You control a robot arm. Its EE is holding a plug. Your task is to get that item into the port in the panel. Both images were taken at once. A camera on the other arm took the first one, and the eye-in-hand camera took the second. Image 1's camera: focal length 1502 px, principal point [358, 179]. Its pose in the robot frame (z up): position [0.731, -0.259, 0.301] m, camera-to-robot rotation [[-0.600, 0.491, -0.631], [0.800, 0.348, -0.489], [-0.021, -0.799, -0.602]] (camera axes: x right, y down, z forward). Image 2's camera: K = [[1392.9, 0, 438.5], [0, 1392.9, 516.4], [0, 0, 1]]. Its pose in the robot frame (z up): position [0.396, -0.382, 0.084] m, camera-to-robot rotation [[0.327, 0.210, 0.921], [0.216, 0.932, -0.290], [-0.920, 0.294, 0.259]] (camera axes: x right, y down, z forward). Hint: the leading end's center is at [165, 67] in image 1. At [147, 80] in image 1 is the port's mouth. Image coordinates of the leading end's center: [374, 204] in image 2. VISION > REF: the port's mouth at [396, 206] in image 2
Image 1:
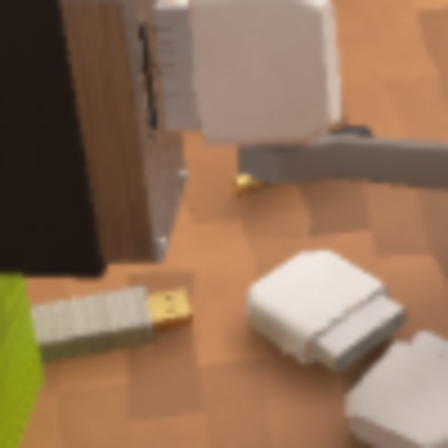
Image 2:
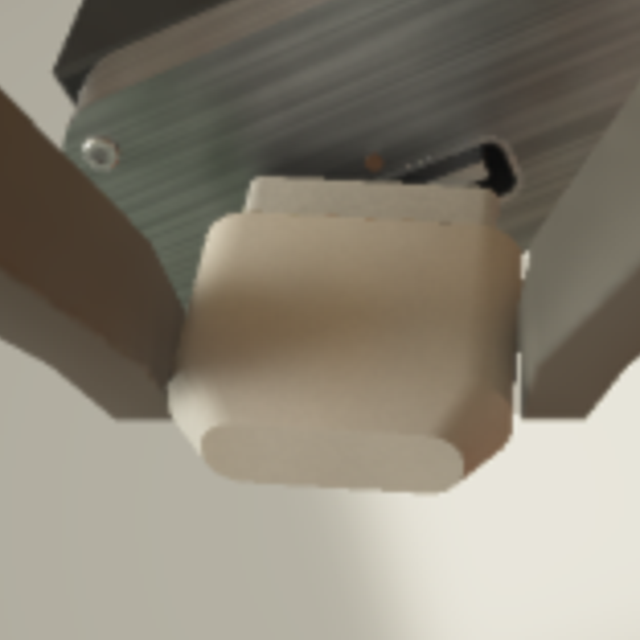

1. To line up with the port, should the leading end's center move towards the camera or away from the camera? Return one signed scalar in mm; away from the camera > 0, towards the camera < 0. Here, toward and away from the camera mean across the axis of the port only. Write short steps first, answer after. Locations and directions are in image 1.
Image 1: leading end at [165, 67], port at [147, 80]
Image 2: leading end at [374, 204], port at [396, 206]
Let g be the gap along the axis, d the offset away from image 1's camera, and s the offset downward in image 1
s ≈ -2.9 mm
In image 1 it looks 3.8 mm out along the axis: 0.97 g + 0.22 d = 3.8
In image 2 it looks -0.2 mm out along the axis: 0.51 g - 0.85 d + 0.12 s = -0.2
Solving: g = 3.5 mm, d = 1.9 mm
Answer: -1.9
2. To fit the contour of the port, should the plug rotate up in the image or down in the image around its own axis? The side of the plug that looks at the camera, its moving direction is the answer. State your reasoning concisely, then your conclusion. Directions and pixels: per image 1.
Across its leading end, its midline runs from [158, 2] to [171, 130]
Matched to the port, that would run from [148, 11] to [180, 120]
So it's rolled about 23° up in the image
Answer: Down
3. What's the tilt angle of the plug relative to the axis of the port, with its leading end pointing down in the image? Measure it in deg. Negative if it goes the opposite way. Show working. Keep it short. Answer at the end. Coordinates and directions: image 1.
Leading end at [165, 67]
30 mm back along its center line: [294, 62]
If it were straight, that would be at [299, 71]
The difference has a component of 8.5 px up in the image
At about 4.61 px/mm, that's 8.5 / 4.61 = 1.8 mm
Its tail end leans asin(1.8 / 30) = 3° that way, so its leading end points down in the image
Answer: 3
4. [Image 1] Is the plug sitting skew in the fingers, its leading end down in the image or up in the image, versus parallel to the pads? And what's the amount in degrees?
5 degrees down
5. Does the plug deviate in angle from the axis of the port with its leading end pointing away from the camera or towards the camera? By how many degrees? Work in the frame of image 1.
11 degrees away
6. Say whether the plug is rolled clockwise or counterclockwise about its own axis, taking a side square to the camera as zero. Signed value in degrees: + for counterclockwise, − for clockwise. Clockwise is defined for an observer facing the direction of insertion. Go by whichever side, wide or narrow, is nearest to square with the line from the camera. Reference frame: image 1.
9
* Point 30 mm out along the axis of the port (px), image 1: [282, 84]
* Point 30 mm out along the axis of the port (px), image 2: [393, 357]
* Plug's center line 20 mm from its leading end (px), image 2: [354, 327]
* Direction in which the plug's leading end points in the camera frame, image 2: [0.08, -0.80, 0.60]
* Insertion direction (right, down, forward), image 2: [-0.01, -0.68, 0.73]
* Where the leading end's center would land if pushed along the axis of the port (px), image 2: [375, 189]
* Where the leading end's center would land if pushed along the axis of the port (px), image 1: [149, 67]
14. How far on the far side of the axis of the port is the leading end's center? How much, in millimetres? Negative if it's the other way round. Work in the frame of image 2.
-2.2
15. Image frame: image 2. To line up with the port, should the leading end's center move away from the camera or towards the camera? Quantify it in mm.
2.2 mm away
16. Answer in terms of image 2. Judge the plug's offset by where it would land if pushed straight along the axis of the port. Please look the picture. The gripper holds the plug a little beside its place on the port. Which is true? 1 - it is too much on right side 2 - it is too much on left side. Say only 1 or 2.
2
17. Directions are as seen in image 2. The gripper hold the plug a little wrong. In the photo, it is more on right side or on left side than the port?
Left side
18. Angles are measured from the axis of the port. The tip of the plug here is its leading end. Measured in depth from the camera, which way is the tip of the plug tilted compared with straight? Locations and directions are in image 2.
Toward the camera
